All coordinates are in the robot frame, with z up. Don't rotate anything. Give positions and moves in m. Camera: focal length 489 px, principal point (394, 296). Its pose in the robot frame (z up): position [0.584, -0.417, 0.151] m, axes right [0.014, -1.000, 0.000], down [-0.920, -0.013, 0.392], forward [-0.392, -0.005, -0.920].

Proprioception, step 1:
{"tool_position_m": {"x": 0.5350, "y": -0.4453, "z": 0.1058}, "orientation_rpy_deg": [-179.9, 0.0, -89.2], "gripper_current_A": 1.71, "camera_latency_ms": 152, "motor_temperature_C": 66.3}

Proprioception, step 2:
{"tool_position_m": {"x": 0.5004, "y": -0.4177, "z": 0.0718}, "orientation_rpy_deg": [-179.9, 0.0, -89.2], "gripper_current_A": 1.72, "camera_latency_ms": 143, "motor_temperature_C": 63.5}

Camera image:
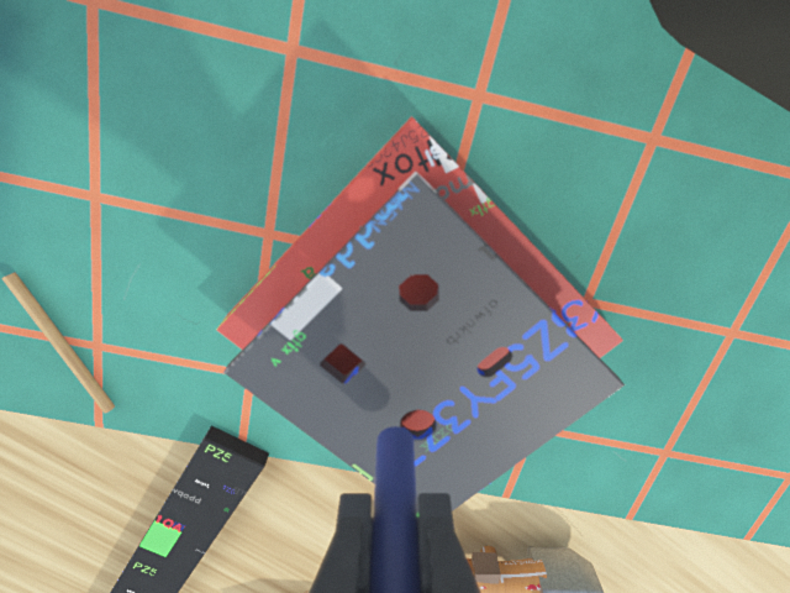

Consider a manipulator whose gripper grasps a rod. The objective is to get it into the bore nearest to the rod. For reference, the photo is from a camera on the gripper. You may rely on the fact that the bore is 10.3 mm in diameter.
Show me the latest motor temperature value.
63.5 C
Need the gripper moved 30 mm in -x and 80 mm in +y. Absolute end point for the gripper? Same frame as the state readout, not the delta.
{"x": 0.4704, "y": -0.3377, "z": 0.0718}
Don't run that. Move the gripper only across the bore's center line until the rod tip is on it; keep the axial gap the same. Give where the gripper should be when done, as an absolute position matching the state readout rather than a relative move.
{"x": 0.4983, "y": -0.4242, "z": 0.0718}
